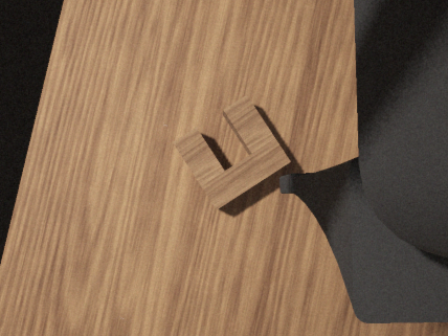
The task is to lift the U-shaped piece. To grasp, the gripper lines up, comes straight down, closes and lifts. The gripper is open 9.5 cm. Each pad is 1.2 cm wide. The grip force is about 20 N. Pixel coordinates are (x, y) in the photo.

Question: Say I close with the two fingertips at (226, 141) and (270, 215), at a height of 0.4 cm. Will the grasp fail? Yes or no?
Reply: No
